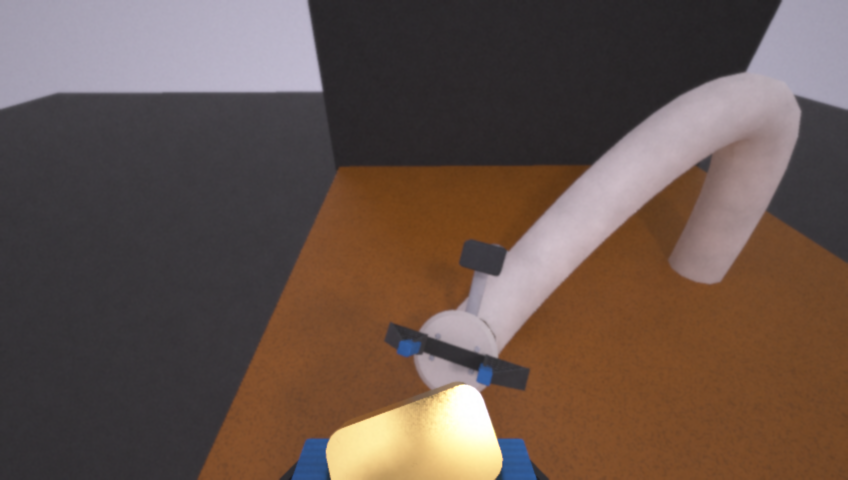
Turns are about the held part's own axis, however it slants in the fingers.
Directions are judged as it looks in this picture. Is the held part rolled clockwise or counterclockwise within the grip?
Counterclockwise
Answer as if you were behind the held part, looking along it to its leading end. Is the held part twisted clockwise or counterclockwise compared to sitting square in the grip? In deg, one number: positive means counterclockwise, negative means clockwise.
19
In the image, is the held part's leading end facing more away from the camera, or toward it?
Away
